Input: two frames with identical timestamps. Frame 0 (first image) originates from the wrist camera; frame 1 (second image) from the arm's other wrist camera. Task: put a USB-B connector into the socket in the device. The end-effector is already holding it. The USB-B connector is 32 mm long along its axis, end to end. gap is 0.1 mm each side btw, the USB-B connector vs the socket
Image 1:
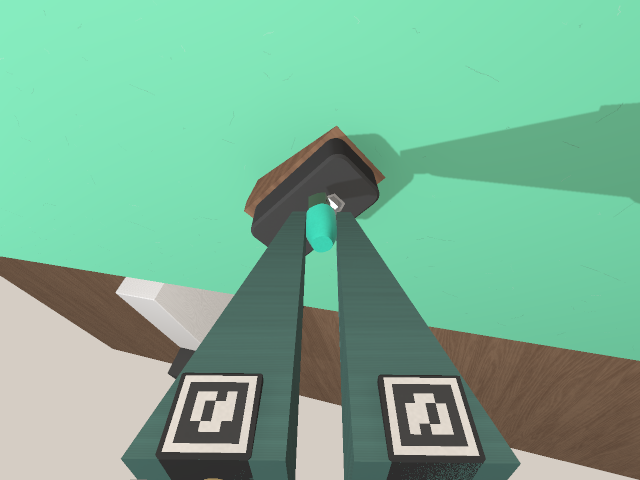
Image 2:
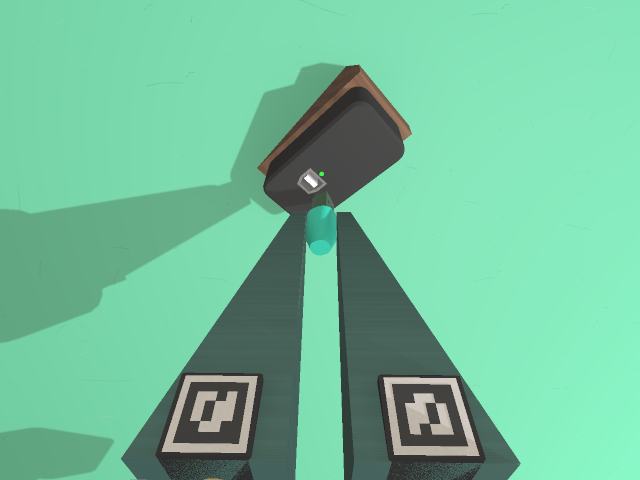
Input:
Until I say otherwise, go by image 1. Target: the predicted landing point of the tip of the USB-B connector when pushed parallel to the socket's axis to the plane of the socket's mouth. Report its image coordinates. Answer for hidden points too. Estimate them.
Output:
(319, 194)
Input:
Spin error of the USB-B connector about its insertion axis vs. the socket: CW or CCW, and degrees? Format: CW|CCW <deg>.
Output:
CW 18.8
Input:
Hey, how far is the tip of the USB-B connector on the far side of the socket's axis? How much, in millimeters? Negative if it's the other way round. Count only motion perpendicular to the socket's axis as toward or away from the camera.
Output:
-6.1
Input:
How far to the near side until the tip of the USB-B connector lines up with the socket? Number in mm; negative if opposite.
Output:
-6.1
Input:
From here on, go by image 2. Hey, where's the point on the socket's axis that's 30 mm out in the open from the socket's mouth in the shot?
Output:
(306, 223)
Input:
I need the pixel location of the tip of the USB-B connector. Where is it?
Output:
(322, 200)
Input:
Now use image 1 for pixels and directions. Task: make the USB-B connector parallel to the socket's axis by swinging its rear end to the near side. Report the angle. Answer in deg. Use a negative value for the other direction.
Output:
0.0
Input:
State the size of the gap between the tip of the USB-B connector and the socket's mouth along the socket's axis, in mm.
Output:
5.4 mm
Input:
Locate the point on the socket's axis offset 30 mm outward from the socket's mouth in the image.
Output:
(335, 244)
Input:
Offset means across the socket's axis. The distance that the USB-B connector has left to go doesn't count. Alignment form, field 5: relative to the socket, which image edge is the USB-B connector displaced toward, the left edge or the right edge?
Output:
Left edge
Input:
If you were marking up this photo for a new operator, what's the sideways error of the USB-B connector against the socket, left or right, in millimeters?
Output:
Left, 5.1 mm
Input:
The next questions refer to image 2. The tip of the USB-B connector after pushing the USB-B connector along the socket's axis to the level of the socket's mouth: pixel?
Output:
(323, 193)
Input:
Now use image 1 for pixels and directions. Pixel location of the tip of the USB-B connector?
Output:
(320, 200)
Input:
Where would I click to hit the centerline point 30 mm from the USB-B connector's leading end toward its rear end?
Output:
(322, 241)
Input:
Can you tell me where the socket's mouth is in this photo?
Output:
(331, 204)
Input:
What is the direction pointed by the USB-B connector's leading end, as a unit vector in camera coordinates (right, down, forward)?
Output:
[-0.02, -0.61, 0.80]
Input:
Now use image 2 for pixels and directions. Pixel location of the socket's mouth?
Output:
(310, 182)
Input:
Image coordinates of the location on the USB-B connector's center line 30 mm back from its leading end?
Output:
(320, 245)
